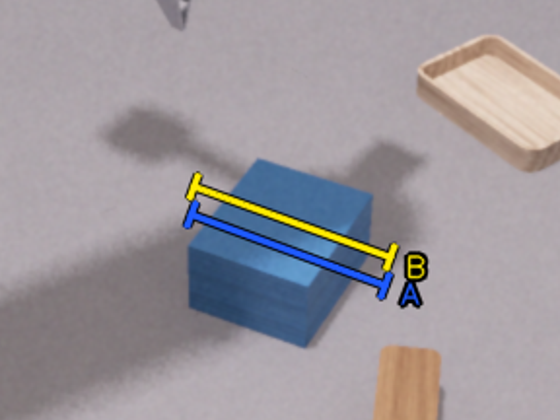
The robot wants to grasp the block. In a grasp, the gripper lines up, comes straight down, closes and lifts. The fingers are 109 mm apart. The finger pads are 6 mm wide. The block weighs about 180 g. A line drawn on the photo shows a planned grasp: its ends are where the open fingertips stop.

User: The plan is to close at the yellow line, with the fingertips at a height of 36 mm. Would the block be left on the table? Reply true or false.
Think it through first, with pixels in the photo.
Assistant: Open fingertips: (194, 186) and (390, 257)
Way in: clear.
The fingers overlap it by 5 mm from their tips.
Width at the pads: 63 mm
Once gripped, the pads press on it head-on.
Weight: about 180 g
Center of mass: (280, 251), 6 mm horizontally from the middle of where it's gripped
The pads can hold that.
Answer: false
